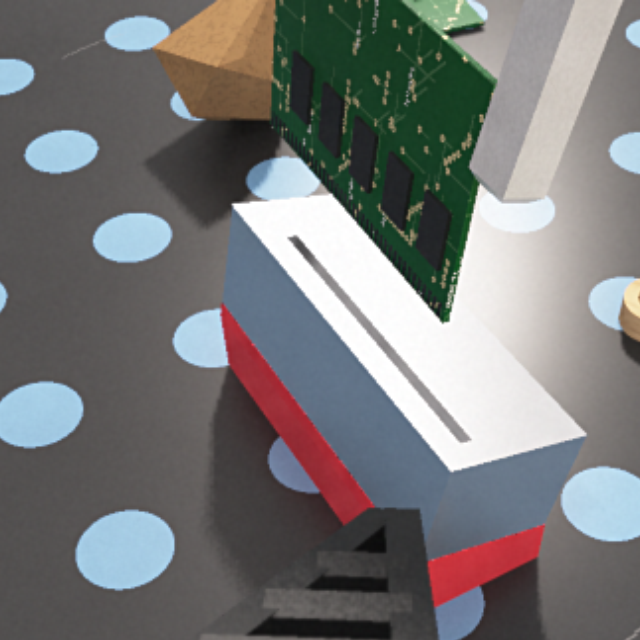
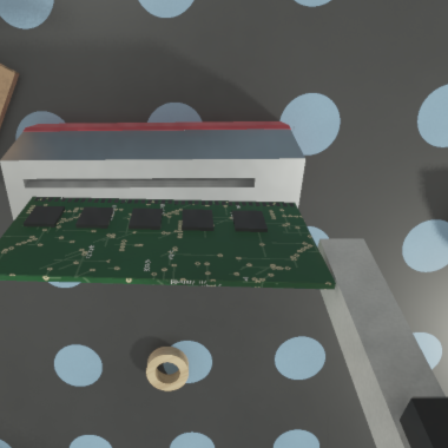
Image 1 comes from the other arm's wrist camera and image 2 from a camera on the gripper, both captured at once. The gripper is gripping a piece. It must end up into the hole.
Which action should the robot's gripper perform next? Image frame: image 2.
Swing the piece's back end 5.6 deg to the far side, pivoting on its leading end. Shift the piece 8.7 mm left and 6.7 mm to the far side. Then guide it straight in.
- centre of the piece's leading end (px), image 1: (352, 215)
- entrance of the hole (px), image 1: (371, 330)
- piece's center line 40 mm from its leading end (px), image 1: (374, 21)
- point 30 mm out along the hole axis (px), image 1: (400, 212)
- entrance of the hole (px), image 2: (138, 183)
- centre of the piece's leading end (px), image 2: (162, 201)
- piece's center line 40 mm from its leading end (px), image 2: (154, 265)
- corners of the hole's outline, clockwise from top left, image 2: (22, 178), (255, 177), (254, 187), (24, 188)
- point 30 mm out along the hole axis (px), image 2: (129, 226)
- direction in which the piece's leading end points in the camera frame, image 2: [0.04, -0.49, 0.87]
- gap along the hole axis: 24.1 mm
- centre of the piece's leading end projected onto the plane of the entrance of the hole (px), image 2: (165, 169)
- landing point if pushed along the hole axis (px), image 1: (332, 309)

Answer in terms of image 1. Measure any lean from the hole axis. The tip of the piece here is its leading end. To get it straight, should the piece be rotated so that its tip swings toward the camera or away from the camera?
Toward the camera

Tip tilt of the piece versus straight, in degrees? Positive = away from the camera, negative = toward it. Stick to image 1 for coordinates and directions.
+3.6°

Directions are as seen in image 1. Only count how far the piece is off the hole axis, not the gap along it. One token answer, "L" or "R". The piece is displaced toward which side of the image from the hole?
L

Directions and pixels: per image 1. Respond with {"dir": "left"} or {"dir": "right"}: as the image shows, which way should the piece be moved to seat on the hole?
{"dir": "right"}
